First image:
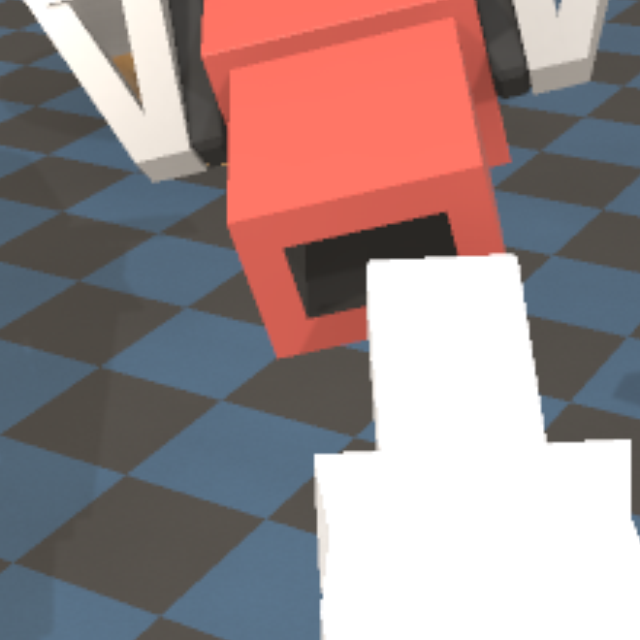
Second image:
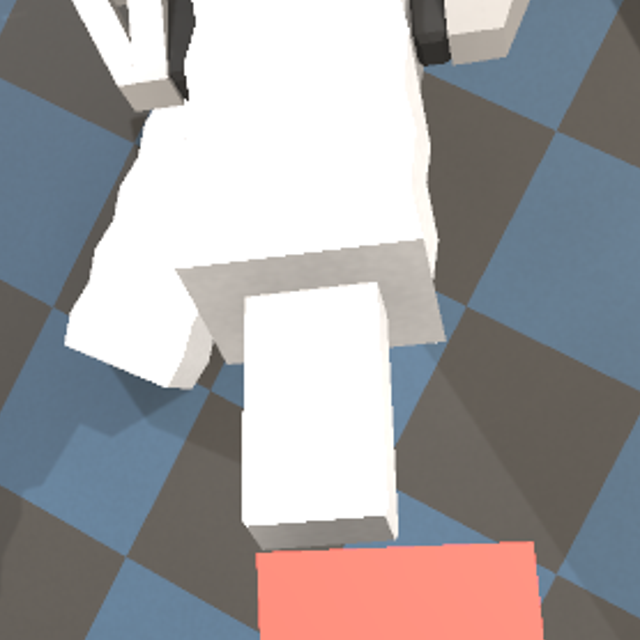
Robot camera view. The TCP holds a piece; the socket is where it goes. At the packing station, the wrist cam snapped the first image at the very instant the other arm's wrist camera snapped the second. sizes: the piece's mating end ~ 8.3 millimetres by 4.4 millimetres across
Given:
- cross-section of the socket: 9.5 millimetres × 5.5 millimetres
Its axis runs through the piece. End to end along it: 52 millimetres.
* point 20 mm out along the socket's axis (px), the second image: (362, 234)
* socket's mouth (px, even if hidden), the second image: (385, 560)
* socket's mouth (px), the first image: (375, 266)
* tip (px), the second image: (321, 533)
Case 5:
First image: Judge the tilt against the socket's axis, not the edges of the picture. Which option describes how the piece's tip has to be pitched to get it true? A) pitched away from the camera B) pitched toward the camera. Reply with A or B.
A
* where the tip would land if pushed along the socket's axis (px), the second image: (323, 564)
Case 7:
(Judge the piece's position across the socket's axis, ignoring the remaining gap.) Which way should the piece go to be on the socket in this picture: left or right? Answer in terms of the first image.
left
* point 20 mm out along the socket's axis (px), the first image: (400, 531)
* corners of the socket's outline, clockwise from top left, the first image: (282, 248), (446, 211), (466, 284), (307, 319)
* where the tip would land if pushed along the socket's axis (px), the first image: (437, 260)
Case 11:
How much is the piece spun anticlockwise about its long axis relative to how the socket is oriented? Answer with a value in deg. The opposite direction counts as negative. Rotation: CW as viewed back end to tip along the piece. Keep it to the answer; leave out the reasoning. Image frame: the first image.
-13
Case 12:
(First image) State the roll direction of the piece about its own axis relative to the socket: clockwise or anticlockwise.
clockwise
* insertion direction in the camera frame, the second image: [0.04, 0.95, -0.31]
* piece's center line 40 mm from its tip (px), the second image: (311, 16)
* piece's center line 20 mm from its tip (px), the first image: (476, 603)
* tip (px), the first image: (440, 280)
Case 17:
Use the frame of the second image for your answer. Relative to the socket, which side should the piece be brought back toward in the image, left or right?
Right
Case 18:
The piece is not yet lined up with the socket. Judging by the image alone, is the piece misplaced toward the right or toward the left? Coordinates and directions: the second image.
Toward the left
